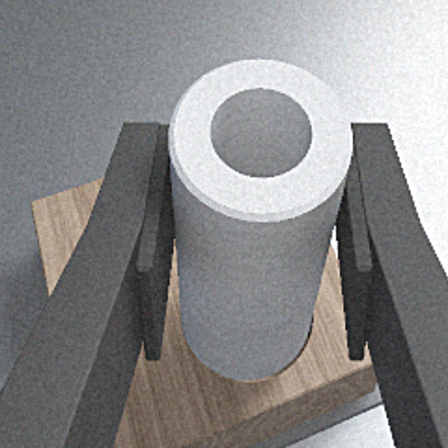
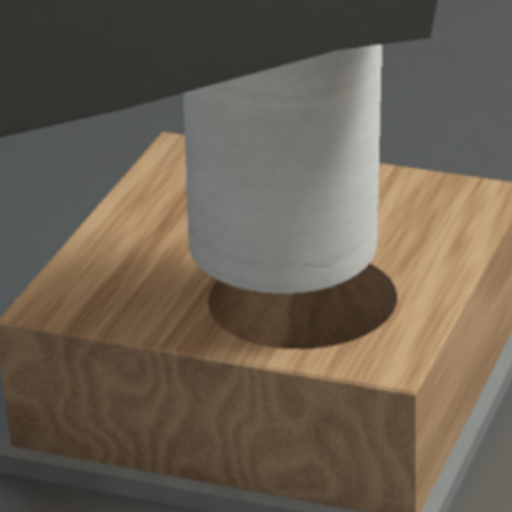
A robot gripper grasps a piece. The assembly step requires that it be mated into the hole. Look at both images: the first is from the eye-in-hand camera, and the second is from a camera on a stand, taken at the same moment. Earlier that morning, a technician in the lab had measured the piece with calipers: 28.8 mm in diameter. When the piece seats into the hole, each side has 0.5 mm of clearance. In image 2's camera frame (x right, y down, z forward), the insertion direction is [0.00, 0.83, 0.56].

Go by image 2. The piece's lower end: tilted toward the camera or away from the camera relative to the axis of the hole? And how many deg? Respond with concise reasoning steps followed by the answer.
If it were straight, the piece would be seen about 60° from end-on
It's seen about 58° from end-on
Its back end leans 60 - 58 = 2° toward the camera, so its lower end points away from the camera
Answer: Away, 2°
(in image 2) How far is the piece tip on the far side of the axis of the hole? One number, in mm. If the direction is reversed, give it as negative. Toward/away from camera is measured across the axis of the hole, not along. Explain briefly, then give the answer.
Image 2: lower end at (282, 241), hole at (302, 298)
Image 1: lower end at (246, 308), hole at (249, 312)
Let g be the gap along the axis, d the offset away from image 2's camera, and s the offset to the right in image 2
s ≈ -2.7 mm
In image 2 it looks 8.7 mm out along the axis: 0.85 g + 0.52 d = 8.7
In image 1 it looks -0.8 mm across the axis (right is positive): -0.64 d + 0.77 s = -0.8
Solving: g = 11.5 mm, d = -2.0 mm
Answer: -2.0
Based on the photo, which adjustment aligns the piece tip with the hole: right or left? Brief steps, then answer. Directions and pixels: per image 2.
Lower end at (282, 241), hole at (302, 298)
Gap along the axis ≈ 11.5 mm
Pushed straight in, it lands at (285, 305)
Its miss has a component of 17.5 px left
Scale that way ≈ 6.41 px/mm
Offset = 17.5 / 6.41 = 2.7 mm
Answer: Right
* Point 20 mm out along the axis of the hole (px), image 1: (248, 277)
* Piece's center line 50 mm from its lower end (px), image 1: (255, 201)
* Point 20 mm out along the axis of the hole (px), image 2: (298, 185)
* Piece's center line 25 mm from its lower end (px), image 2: (282, 96)
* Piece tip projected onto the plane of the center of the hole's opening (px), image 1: (246, 327)
